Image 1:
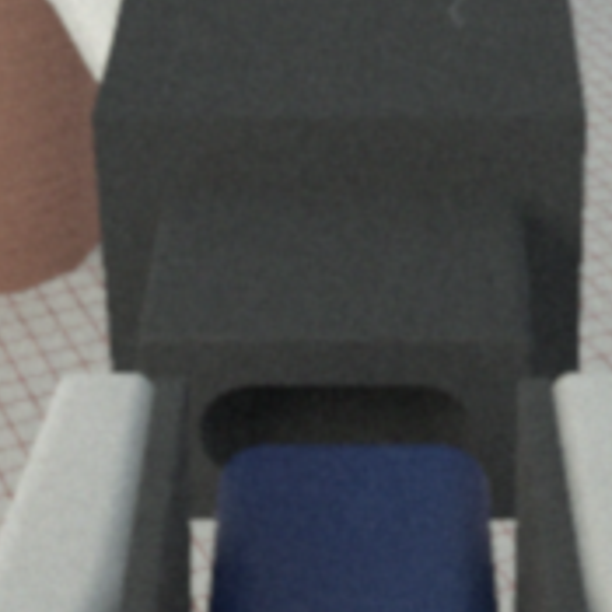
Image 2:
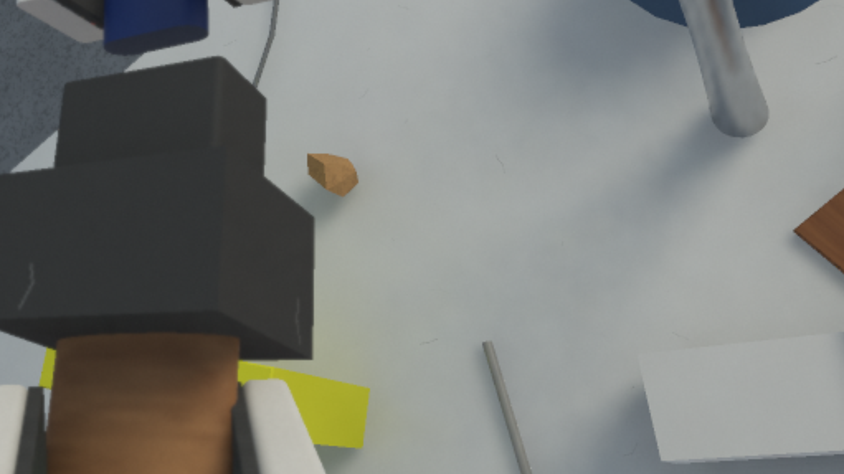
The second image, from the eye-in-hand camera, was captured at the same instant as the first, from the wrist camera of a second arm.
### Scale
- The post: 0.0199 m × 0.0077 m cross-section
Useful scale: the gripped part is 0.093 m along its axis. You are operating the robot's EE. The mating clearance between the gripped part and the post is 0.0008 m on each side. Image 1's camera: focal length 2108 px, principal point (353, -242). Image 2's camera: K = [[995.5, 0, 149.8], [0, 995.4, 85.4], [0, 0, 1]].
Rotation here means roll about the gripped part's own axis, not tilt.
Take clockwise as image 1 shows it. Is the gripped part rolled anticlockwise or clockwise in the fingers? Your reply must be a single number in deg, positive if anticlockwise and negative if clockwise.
-30
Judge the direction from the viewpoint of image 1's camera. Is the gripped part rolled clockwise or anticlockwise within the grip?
Clockwise
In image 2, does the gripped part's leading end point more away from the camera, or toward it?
Away
